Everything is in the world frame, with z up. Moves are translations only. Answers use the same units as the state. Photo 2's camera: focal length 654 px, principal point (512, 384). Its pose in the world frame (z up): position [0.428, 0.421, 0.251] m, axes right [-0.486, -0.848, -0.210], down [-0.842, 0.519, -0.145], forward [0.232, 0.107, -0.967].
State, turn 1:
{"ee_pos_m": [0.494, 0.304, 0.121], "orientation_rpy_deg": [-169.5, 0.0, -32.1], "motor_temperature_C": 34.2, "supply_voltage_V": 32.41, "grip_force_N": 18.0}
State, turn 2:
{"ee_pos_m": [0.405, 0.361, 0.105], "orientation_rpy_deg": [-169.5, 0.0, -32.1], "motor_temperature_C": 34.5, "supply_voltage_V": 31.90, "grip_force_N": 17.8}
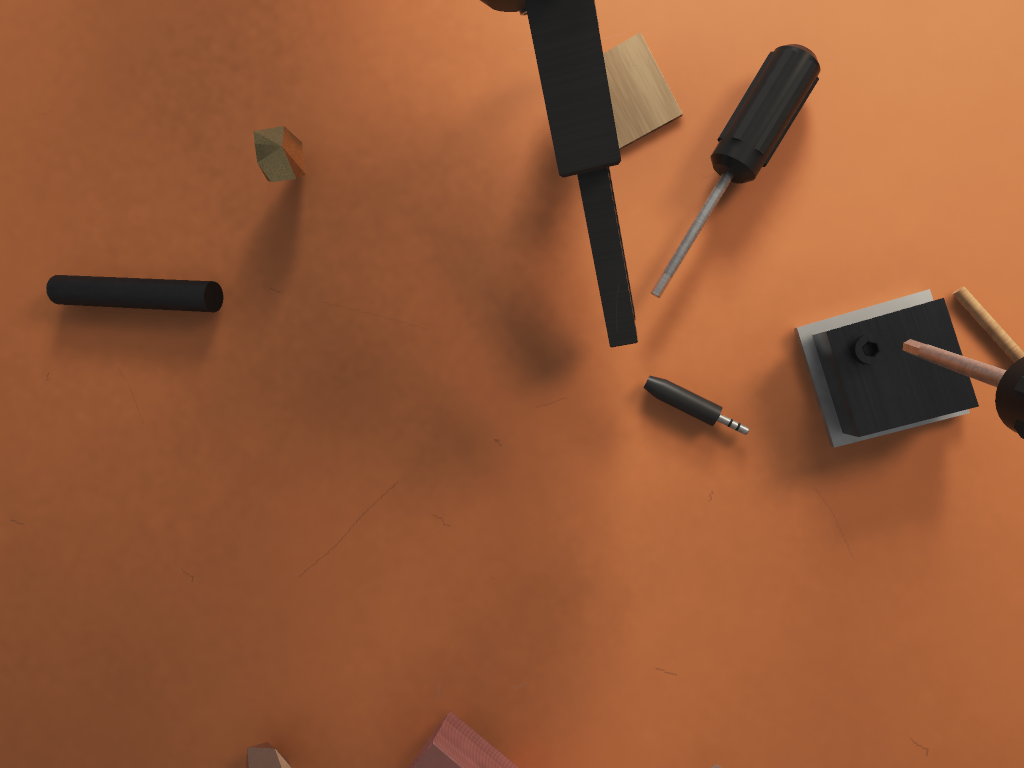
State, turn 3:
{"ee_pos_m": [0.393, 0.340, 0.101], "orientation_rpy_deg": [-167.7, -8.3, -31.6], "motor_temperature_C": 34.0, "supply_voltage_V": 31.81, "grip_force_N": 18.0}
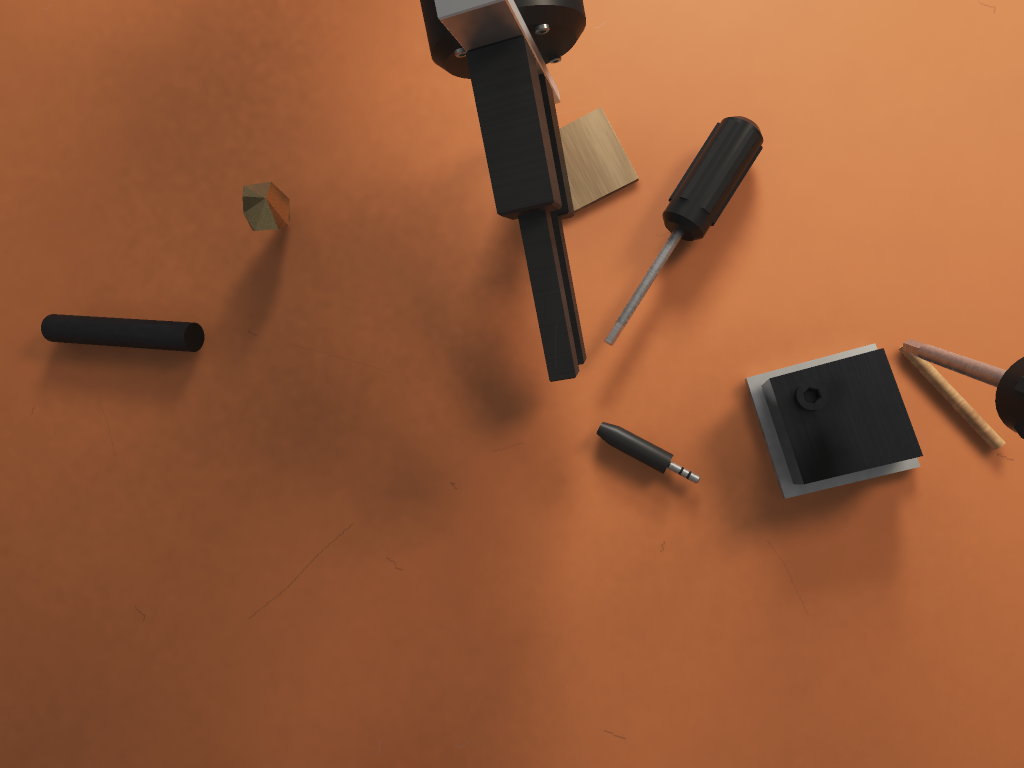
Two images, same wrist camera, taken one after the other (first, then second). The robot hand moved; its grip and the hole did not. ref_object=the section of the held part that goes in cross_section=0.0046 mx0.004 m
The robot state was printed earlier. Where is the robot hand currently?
[0.393, 0.340, 0.101]

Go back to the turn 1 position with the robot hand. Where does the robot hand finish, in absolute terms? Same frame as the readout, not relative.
[0.494, 0.304, 0.121]

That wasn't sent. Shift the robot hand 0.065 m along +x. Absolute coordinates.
[0.458, 0.340, 0.101]
